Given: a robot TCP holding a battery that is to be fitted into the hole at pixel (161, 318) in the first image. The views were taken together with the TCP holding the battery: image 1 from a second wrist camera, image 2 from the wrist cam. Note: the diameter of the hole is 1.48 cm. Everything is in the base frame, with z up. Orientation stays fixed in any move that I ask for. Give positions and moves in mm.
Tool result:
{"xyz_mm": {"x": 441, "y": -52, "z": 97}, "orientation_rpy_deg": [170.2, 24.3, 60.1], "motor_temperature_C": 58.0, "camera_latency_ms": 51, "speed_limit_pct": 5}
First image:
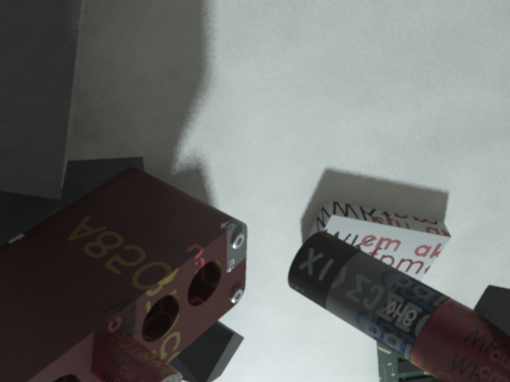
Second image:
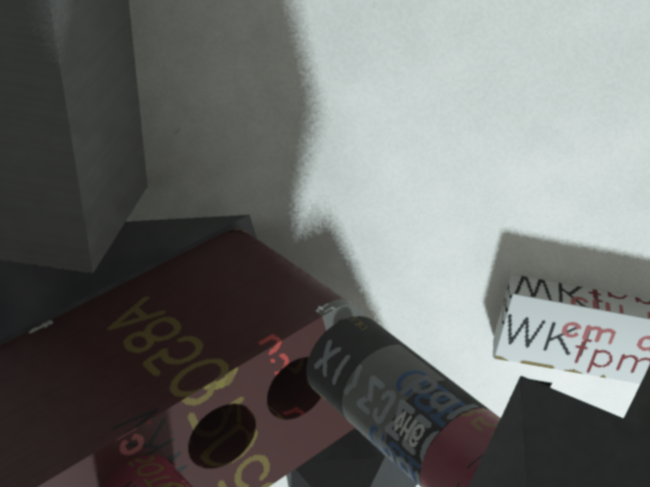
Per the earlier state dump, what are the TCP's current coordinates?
{"x": 441, "y": -52, "z": 97}
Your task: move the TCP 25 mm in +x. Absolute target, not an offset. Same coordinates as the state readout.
{"x": 466, "y": -52, "z": 97}
